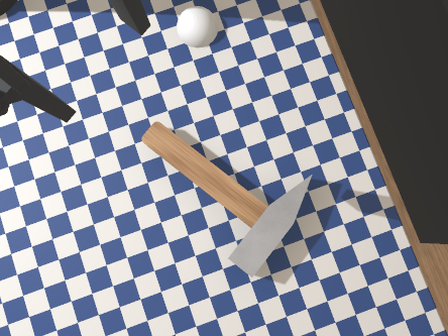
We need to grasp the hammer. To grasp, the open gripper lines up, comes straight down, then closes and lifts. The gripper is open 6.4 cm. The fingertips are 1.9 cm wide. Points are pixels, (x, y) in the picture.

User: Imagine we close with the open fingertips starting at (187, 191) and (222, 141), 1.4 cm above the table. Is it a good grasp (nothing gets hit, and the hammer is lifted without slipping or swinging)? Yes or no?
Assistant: No
